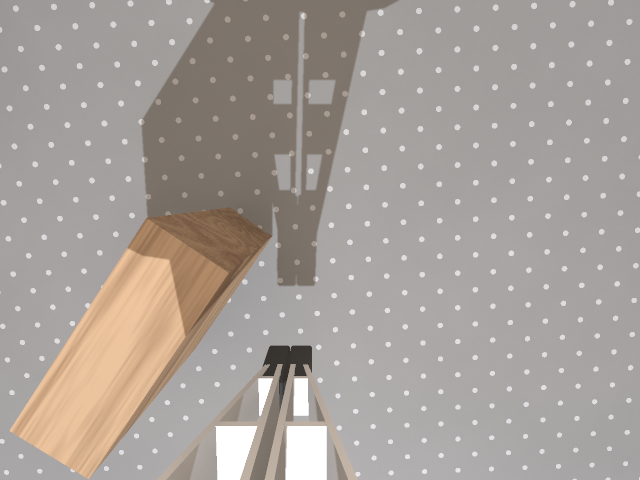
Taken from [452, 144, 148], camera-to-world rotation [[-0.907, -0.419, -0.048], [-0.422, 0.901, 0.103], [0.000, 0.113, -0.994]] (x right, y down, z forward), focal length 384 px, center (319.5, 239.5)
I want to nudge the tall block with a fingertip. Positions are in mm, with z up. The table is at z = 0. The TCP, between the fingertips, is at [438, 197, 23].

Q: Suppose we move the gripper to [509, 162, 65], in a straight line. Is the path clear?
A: No.

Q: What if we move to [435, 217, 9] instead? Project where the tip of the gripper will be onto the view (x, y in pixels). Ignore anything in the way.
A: [278, 390]

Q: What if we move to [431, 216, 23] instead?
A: [288, 412]

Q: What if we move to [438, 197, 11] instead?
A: [293, 344]
